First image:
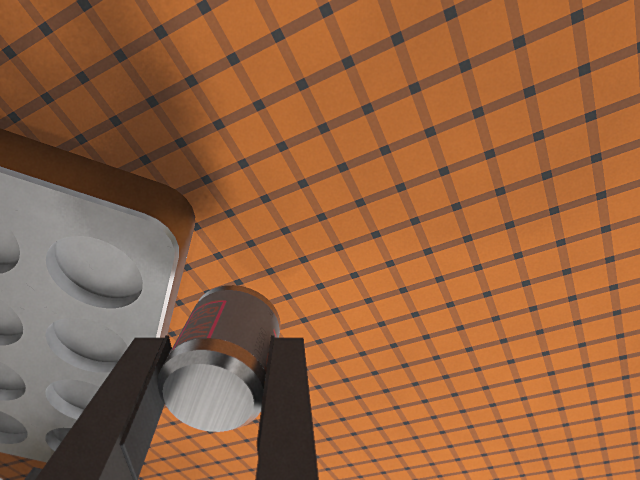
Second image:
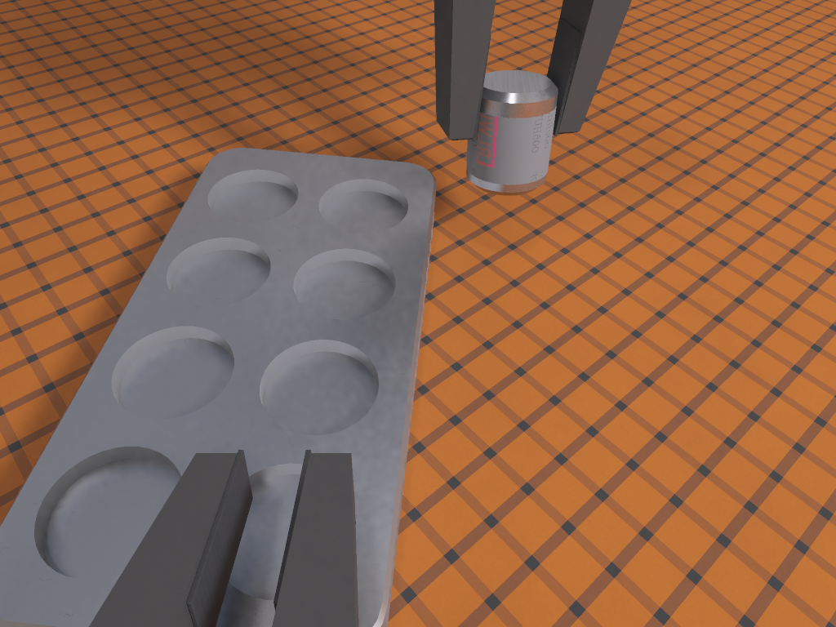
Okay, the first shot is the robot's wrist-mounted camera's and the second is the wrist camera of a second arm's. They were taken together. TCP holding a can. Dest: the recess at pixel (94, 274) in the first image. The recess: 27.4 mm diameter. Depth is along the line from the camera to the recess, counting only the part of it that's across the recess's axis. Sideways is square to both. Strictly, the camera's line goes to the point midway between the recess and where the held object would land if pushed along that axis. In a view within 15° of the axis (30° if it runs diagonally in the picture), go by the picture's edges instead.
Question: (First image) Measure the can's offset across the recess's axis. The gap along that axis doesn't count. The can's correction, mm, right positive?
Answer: -40.8 mm
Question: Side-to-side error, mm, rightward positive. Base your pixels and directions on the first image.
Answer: 40.8 mm
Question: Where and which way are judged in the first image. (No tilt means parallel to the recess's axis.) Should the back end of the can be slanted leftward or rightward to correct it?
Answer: It should be slanted rightward.
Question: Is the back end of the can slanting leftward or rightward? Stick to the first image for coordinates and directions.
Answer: It slants leftward.
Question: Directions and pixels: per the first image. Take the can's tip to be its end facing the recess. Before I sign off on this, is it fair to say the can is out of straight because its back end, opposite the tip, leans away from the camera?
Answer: No
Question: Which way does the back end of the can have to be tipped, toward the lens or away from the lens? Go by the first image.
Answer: Away from the lens
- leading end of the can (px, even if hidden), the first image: (238, 318)
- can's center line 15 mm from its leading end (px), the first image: (225, 354)
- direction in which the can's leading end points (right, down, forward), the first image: [0.06, -0.44, 0.89]
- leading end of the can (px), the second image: (505, 180)
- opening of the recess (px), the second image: (363, 205)
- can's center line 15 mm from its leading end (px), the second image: (509, 132)
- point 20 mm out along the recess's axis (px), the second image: (362, 147)
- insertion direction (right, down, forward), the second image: [-0.04, 0.68, 0.73]
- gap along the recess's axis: 7.9 mm
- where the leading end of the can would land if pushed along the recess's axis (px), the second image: (501, 201)
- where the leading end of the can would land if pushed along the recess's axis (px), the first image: (244, 298)
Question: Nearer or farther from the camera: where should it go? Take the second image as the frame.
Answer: nearer
